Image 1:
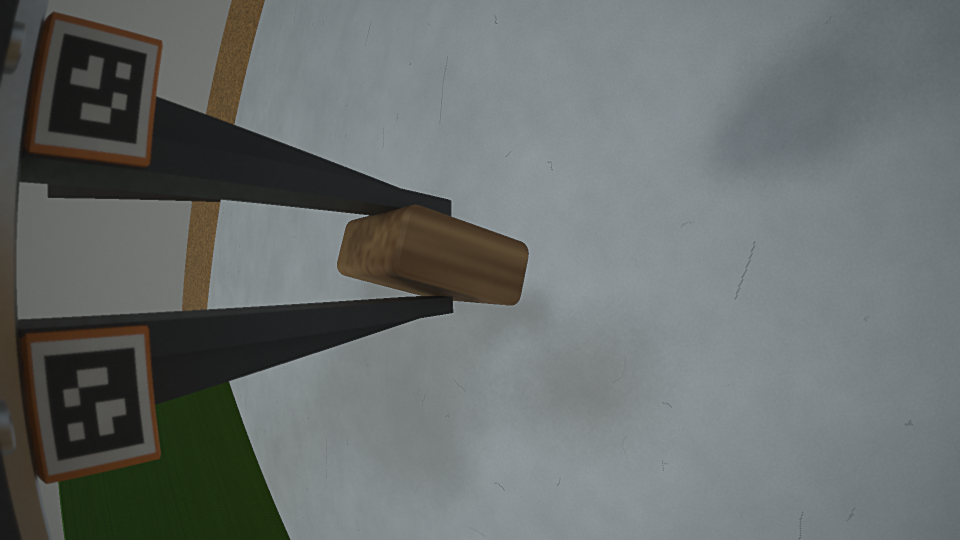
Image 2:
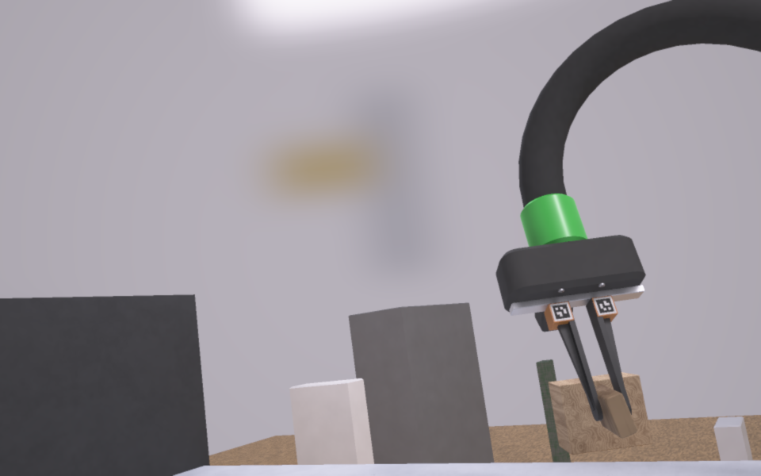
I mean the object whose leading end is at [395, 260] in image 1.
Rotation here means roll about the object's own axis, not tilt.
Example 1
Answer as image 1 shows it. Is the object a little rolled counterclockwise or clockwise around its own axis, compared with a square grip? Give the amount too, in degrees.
clockwise, 15 degrees

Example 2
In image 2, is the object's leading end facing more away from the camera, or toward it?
toward

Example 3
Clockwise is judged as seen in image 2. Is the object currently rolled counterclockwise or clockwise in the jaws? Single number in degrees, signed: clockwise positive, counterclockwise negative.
-15
